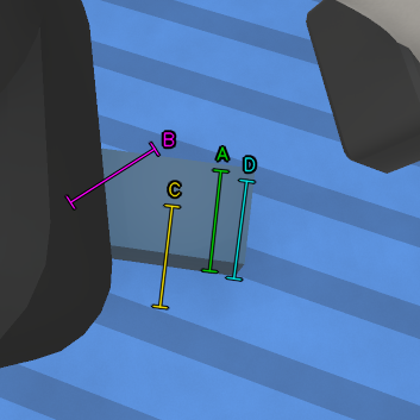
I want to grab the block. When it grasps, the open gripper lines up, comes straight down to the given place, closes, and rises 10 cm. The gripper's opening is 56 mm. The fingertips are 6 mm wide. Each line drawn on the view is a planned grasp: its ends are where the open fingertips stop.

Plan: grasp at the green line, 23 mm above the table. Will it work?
Yes.
